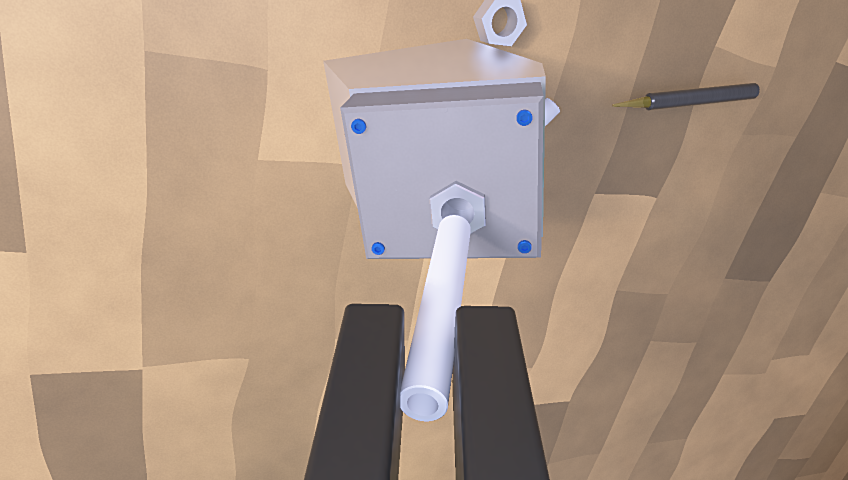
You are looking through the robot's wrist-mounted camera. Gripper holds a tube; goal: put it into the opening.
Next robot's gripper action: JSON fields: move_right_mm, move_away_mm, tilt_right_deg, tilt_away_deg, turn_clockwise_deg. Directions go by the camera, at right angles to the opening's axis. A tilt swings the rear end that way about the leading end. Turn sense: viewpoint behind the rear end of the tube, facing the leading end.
{"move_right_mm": 0.0, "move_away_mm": 0.2, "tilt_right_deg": 0, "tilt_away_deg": 0, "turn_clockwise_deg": 0}
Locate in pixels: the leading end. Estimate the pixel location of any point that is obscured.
(454, 229)
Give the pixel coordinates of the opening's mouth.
(457, 213)
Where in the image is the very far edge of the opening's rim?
(454, 227)
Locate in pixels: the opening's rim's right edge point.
(474, 216)
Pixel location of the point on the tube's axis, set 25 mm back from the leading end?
(446, 275)
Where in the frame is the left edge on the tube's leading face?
(438, 226)
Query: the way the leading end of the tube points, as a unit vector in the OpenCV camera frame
[0.14, -0.50, 0.85]
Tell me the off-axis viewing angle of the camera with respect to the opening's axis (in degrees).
27
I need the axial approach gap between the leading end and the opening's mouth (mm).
11
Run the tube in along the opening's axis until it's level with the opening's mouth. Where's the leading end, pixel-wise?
(457, 212)
